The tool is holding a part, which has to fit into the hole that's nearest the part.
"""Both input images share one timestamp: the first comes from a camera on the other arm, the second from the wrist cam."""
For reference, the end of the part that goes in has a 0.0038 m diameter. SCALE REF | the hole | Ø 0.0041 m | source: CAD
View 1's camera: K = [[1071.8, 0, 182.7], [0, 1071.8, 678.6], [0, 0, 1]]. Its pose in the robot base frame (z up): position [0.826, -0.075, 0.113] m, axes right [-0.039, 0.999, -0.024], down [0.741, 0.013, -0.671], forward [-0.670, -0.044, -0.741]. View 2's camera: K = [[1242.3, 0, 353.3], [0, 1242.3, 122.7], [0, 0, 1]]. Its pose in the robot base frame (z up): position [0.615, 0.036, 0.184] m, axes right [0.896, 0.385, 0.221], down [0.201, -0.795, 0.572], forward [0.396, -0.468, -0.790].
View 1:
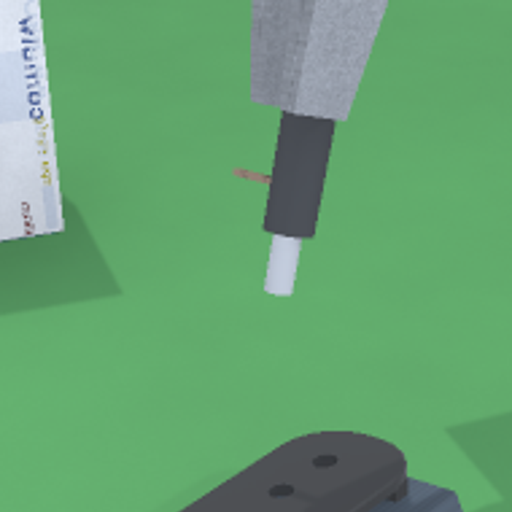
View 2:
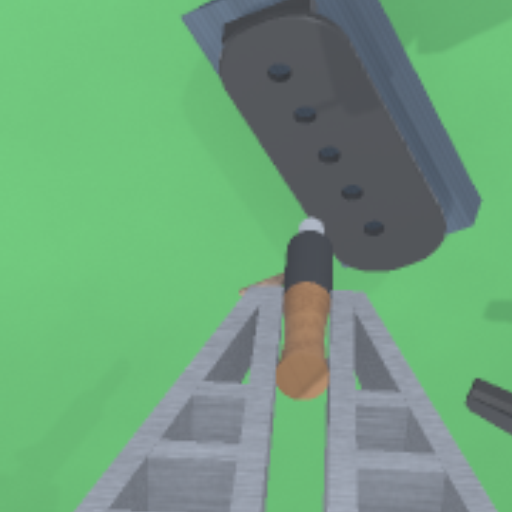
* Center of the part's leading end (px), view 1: (277, 292)
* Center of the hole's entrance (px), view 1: (281, 490)
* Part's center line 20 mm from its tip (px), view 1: (306, 129)
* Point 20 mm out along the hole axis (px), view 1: (266, 368)
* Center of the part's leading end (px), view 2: (311, 228)
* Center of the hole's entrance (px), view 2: (305, 115)
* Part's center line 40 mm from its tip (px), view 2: (302, 370)
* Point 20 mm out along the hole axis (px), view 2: (306, 194)
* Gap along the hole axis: 30.4 mm
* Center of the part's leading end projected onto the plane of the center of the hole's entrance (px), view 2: (308, 103)
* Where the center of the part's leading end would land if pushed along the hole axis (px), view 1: (298, 486)
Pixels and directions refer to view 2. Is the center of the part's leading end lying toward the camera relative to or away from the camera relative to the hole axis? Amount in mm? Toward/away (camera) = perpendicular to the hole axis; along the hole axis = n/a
Toward, 2.7 mm
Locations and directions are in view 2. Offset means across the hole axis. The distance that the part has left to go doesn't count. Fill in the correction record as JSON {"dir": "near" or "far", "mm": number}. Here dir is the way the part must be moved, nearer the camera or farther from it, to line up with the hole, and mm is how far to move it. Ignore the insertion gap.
{"dir": "far", "mm": 2.7}
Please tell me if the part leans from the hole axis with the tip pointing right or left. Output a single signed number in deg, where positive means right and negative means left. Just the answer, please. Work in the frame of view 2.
+2
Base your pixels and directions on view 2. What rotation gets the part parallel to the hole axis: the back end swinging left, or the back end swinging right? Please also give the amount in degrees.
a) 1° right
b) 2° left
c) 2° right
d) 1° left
c
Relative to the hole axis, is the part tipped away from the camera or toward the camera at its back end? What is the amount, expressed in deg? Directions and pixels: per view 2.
Toward, 19°
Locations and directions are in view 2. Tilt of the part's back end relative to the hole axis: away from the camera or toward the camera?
Toward
